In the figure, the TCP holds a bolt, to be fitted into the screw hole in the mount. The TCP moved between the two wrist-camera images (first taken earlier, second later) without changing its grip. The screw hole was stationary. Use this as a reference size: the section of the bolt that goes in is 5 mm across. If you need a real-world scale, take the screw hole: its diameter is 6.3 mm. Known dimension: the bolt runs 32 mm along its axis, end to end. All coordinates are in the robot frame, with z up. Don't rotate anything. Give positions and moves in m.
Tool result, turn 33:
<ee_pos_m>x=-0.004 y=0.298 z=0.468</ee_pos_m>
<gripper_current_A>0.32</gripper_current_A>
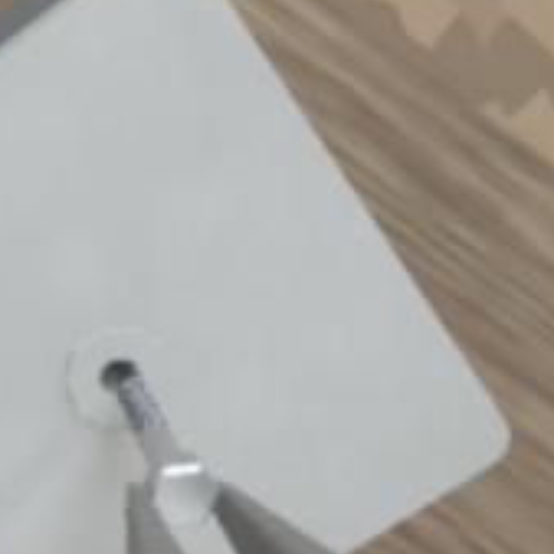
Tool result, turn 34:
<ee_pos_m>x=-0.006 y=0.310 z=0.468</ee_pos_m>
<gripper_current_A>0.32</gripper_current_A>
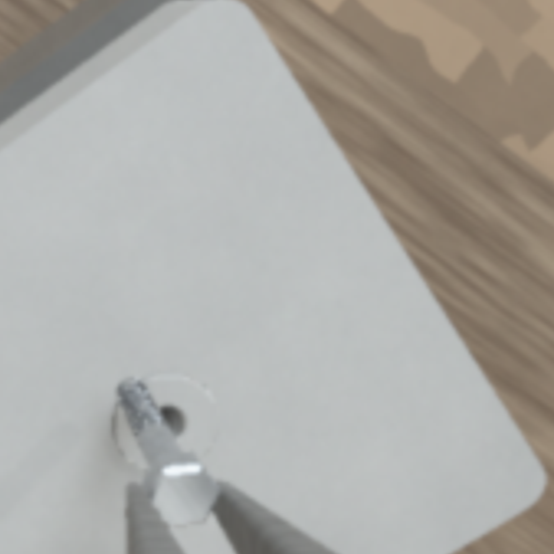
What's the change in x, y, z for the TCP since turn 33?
x=-0.002 y=0.012 z=0.000
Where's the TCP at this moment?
x=-0.006 y=0.310 z=0.468
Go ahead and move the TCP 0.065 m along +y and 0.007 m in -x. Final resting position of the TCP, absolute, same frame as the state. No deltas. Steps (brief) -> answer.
Now at x=-0.006 y=0.310 z=0.468
Move by x=-0.007 y=0.065 z=0.000
x: -0.006 - 0.007 = -0.013
y: 0.310 + 0.065 = 0.375
z: 0.468 + 0.000 = 0.468
=> x=-0.013 y=0.375 z=0.468
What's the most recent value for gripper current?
0.32 A
